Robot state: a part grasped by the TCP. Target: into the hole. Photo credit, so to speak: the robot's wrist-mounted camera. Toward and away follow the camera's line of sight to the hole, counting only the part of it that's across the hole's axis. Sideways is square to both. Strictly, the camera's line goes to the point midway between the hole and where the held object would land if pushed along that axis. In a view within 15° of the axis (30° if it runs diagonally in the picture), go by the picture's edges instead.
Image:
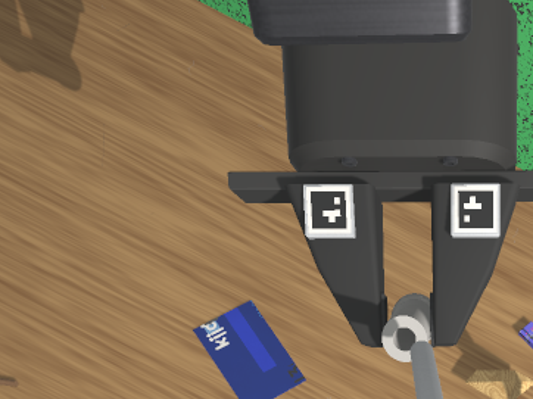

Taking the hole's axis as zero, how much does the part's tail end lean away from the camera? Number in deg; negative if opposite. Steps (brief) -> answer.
Tip at (421, 351)
30 mm back along its center line: (428, 392)
If it were straight, that would be at (410, 378)
The difference has a component of 4.7 px further from the camera
At about 3.15 px/mm, that's 4.7 / 3.15 = 1.5 mm
Its tail end leans asin(1.5 / 30) = 3° that way, so its tip points nearer to the camera
Final answer: 3
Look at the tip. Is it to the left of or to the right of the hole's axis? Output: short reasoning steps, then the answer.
Tip at (421, 351), hole at (404, 339)
Gap along the axis ≈ 15.6 mm
Pushed straight in, it lands at (426, 340)
Its miss has a component of 20.2 px to the right
Scale that way ≈ 2.8 px/mm
Offset = 20.2 / 2.8 = 7.2 mm
Final answer: right
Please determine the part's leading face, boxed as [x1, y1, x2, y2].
[410, 340, 433, 362]
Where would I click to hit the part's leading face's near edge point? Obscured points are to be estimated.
(426, 341)
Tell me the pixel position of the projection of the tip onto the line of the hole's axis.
(398, 350)
